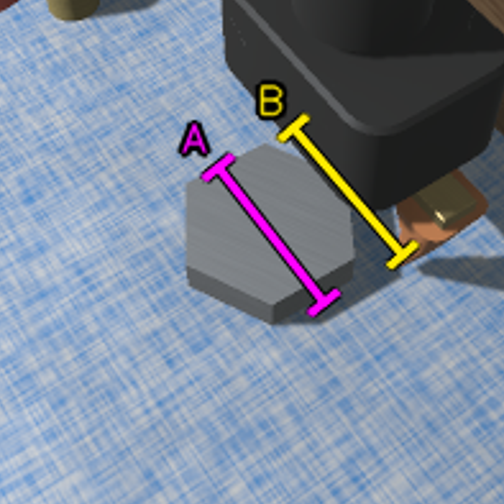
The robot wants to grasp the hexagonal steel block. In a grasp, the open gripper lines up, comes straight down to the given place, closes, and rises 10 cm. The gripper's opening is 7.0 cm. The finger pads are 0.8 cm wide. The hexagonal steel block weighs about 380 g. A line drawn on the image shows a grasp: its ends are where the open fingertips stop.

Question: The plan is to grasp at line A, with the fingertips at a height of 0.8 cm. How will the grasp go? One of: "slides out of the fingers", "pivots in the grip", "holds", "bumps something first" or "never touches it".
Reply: holds
